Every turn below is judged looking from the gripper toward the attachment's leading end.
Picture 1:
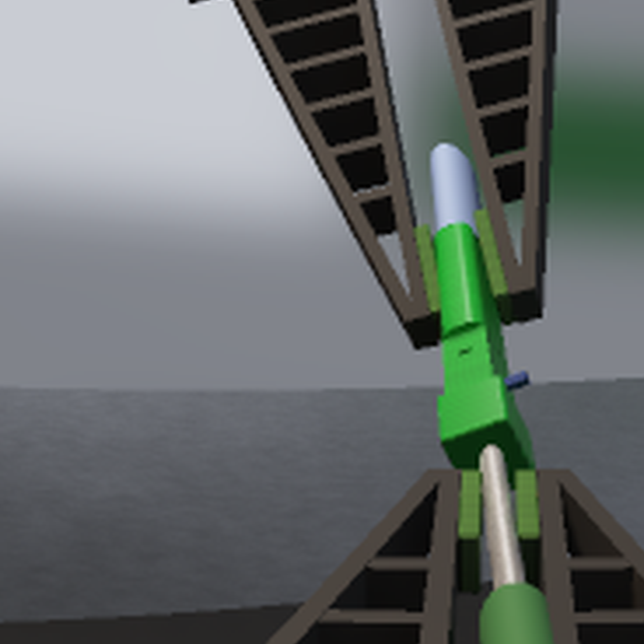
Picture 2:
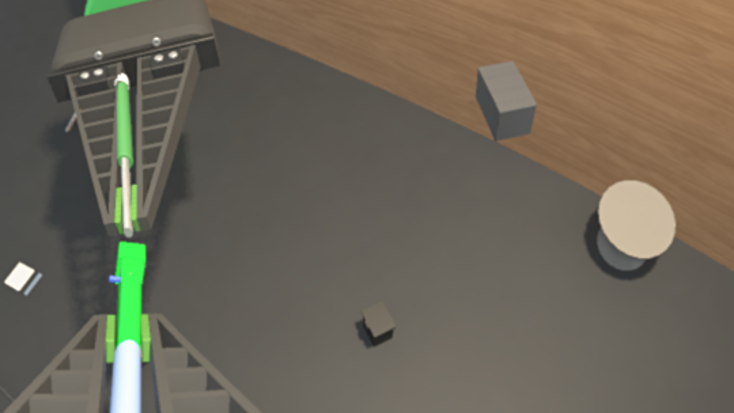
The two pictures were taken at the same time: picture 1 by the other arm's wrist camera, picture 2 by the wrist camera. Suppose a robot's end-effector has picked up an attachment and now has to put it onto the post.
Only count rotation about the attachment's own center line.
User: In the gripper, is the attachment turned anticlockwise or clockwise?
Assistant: clockwise
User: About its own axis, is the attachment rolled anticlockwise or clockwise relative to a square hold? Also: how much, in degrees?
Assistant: clockwise, 8°
